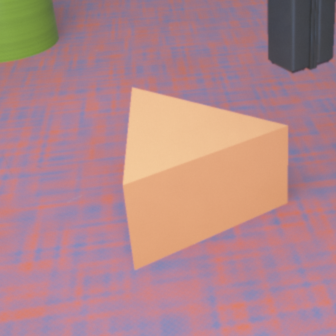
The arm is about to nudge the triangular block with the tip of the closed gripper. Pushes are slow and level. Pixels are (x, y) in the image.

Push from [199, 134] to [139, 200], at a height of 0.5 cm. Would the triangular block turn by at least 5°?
Yes.
